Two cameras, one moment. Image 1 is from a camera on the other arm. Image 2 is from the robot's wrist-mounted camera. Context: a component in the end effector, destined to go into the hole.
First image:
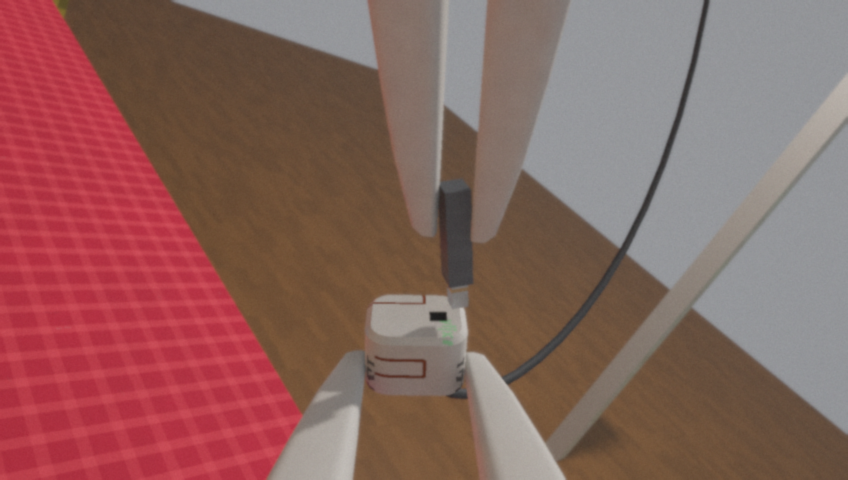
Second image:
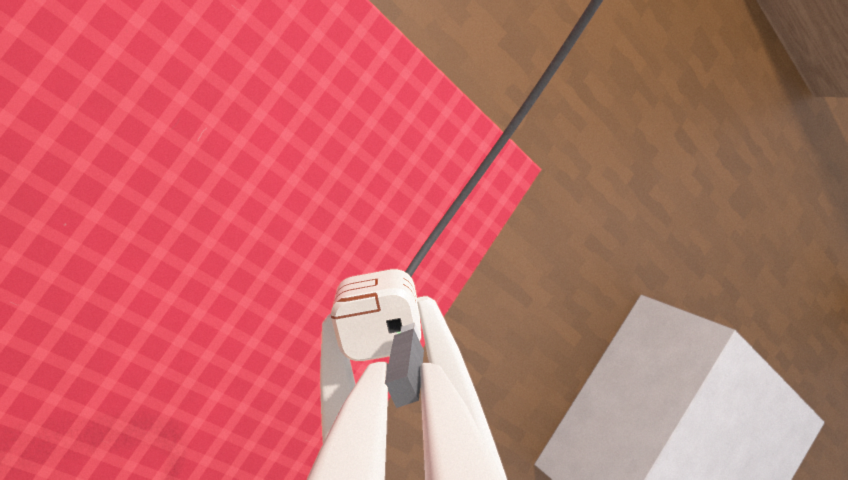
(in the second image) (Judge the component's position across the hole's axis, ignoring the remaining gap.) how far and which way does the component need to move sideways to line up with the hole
5 mm left
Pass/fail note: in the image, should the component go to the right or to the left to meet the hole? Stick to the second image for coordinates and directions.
To the left
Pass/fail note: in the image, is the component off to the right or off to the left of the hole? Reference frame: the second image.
Off to the right
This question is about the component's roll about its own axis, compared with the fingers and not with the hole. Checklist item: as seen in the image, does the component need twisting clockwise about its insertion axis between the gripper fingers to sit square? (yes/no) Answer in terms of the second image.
Yes
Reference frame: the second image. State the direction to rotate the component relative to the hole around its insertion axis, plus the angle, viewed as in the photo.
clockwise, 12°
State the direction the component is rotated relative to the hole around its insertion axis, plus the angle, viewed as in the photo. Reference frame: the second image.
counterclockwise, 12°
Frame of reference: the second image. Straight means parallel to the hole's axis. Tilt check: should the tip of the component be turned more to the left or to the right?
left
